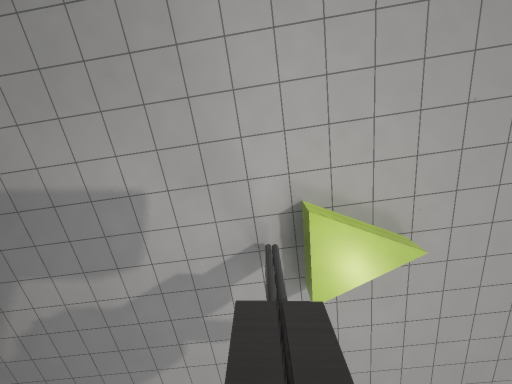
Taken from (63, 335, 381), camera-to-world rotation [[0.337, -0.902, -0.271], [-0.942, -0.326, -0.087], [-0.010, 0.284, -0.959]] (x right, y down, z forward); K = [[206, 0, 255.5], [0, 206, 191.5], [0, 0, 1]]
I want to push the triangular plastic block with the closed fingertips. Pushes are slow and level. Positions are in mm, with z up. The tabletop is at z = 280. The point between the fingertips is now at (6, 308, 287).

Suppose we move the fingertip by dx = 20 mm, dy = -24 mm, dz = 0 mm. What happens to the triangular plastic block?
It slides, and turns clockwise by about 15° (seen from above).

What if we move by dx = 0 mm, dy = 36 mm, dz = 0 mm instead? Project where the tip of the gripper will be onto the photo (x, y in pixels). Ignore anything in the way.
(204, 234)
